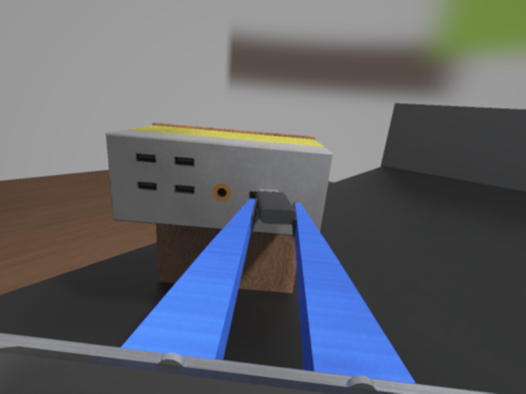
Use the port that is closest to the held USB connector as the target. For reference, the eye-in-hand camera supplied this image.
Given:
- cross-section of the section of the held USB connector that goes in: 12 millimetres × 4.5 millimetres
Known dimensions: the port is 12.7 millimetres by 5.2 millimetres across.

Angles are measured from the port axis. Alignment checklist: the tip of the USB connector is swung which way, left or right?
left

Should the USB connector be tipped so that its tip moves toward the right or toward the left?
Its tip should move toward the right.

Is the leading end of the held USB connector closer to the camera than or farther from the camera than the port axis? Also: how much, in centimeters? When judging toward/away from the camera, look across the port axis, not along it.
0.28 cm closer

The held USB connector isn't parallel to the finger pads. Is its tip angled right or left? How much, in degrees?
8° left

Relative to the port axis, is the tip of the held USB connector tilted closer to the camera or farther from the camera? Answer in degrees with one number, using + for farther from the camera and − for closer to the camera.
1

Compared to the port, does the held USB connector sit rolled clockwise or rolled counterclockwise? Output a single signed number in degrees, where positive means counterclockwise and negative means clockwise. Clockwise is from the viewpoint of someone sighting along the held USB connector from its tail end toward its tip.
1
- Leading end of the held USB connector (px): [268, 192]
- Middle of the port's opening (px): [259, 195]
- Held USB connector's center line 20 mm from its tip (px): [271, 201]
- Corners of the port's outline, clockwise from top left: [249, 191], [269, 192], [268, 200], [249, 198]
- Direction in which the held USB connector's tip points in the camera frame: [-0.07, -0.29, 0.95]
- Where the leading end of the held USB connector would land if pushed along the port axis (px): [268, 191]
